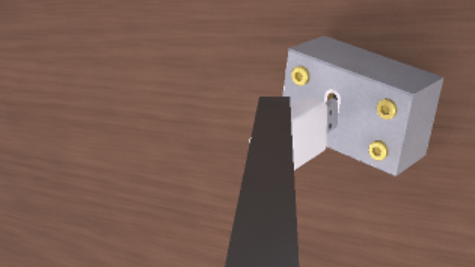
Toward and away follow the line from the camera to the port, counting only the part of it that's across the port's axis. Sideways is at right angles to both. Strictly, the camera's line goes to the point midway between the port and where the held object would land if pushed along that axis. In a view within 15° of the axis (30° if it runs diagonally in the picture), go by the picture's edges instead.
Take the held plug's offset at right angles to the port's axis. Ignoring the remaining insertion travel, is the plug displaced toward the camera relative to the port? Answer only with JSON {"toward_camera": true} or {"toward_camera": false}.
{"toward_camera": true}

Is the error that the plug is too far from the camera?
No

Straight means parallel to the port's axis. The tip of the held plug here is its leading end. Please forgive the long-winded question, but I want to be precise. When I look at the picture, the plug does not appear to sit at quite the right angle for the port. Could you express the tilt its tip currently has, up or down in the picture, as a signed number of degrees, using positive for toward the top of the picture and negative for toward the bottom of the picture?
+3°

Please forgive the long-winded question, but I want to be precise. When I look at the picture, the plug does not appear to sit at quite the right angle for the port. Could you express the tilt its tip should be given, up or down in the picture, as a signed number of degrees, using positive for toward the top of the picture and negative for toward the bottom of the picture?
-3°

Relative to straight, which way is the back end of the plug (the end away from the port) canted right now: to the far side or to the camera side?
Far side

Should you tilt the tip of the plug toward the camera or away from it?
away

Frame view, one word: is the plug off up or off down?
down
